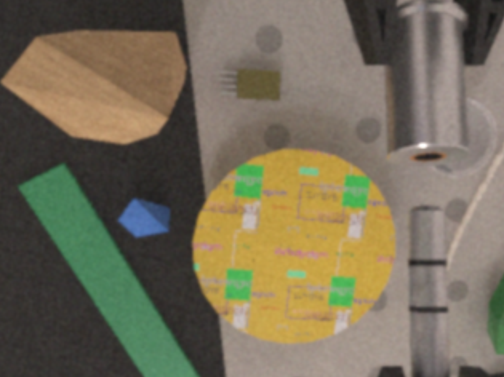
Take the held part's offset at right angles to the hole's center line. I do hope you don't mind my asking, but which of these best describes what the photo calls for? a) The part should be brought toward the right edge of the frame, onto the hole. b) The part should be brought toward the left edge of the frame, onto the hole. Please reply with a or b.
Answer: a
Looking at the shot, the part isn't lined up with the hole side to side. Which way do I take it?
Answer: Right
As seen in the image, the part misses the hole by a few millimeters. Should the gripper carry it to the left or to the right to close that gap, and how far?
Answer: To the right, 1 mm
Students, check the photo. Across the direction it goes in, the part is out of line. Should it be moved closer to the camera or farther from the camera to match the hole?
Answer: Farther
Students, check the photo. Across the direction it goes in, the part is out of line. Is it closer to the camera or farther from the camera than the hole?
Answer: Closer
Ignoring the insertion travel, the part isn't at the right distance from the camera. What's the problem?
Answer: It's too close to the camera.
